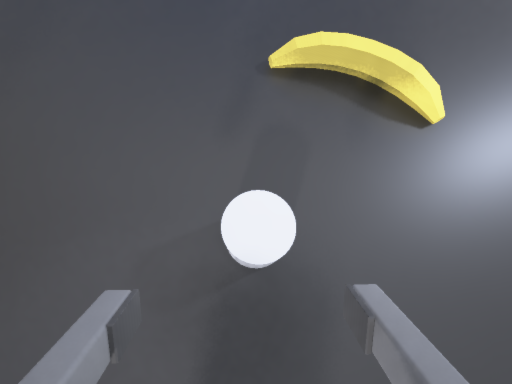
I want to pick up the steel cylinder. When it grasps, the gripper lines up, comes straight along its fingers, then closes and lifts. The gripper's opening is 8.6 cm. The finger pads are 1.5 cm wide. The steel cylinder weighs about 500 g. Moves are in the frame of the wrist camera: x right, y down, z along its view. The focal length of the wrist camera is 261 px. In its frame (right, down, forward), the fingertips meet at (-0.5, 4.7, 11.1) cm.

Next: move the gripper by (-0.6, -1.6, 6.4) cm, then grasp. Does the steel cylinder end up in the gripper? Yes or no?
Yes
